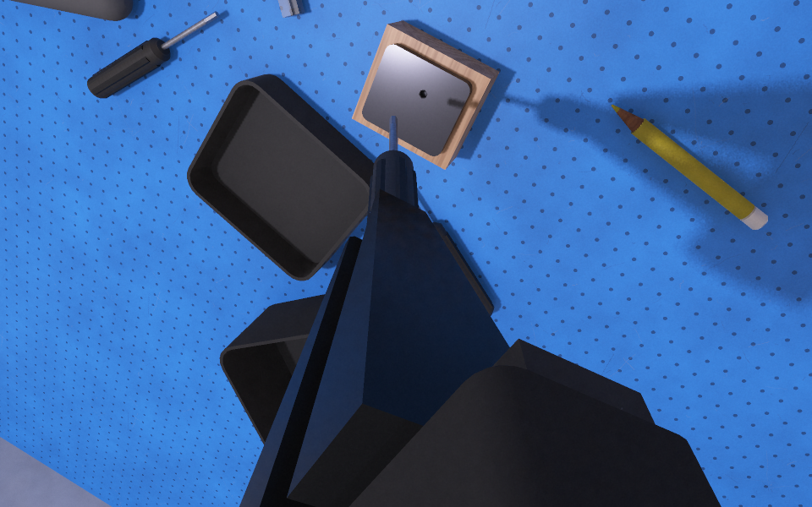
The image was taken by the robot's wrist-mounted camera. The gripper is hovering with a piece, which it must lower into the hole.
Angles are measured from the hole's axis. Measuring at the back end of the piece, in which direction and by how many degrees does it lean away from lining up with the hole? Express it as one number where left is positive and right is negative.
-19°
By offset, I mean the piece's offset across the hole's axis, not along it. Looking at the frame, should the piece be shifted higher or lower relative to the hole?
Higher
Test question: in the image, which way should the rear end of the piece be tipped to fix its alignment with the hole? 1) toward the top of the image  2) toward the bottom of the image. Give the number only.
1
